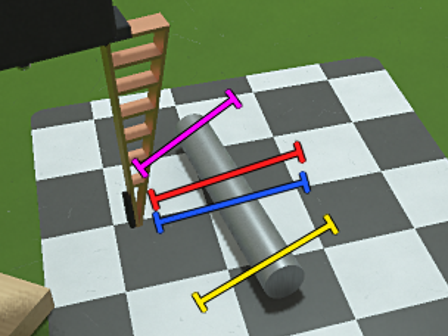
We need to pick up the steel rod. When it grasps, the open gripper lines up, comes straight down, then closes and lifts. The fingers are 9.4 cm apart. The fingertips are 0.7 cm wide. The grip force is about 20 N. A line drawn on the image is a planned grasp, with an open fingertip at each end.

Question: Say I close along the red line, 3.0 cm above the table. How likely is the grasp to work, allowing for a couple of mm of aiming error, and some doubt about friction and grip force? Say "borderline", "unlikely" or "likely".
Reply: unlikely
